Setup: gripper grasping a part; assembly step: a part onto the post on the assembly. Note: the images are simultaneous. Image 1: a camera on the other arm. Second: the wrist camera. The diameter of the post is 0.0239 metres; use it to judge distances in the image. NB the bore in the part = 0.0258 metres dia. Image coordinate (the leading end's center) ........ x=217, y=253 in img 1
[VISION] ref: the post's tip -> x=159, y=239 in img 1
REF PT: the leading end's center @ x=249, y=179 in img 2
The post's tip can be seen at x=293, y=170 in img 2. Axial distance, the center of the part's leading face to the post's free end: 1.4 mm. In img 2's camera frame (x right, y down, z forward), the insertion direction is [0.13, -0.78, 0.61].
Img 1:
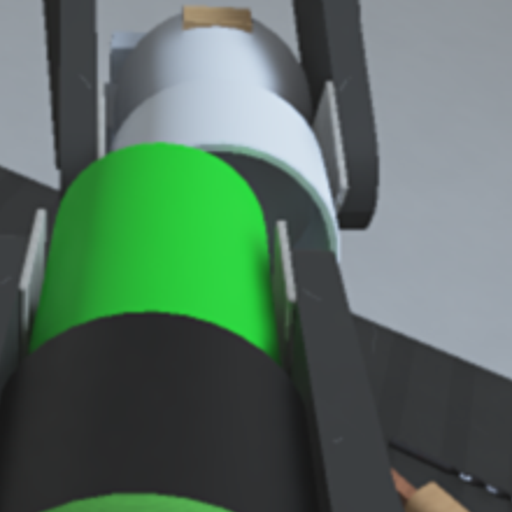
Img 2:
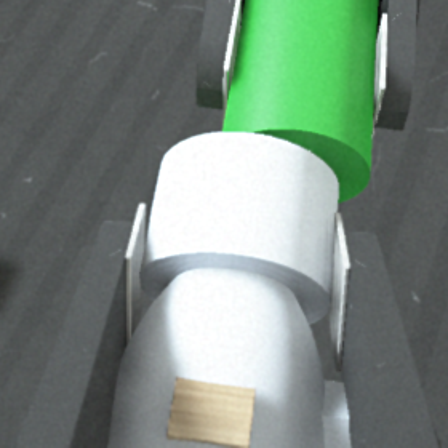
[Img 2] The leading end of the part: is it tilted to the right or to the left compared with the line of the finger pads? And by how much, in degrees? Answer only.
right, 5°

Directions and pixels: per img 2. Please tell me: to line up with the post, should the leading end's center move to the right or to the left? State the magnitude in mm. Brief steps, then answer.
Leading end at x=249, y=179, post at x=293, y=170
Gap along the axis ≈ 1.4 mm
Pushed straight on, it lands at x=250, y=172
Its miss has a component of 42.1 px to the left
Scale that way ≈ 6.35 px/mm
Offset = 42.1 / 6.35 = 6.6 mm
Final answer: right, 6.6 mm

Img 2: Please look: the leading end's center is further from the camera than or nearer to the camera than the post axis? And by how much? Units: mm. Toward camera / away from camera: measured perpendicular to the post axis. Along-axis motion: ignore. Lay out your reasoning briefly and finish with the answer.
Img 2: leading end at x=249, y=179, post at x=293, y=170
Img 1: leading end at x=217, y=253, post at x=159, y=239
Let g be the gap along the axis, d the offset away from img 2's camera, and s the offset to the right in img 2
s ≈ -6.6 mm
In img 2 it looks 2.3 mm out along the axis: 0.87 g + 0.5 d + 0.01 s = 2.3
In img 1 it looks -1.3 mm out along the axis: 0.48 g - 0.88 d - 0.01 s = -1.3
Solving: g = 1.4 mm, d = 2.3 mm
Final answer: further, 2.3 mm
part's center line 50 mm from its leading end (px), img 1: x=210, y=89
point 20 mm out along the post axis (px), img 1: x=163, y=162
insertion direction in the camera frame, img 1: [-0.02, 0.30, -0.95]
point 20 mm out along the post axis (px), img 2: x=280, y=292
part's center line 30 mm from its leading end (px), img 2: x=223, y=370
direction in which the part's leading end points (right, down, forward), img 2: [0.13, -0.78, 0.61]
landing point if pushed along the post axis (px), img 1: x=217, y=259
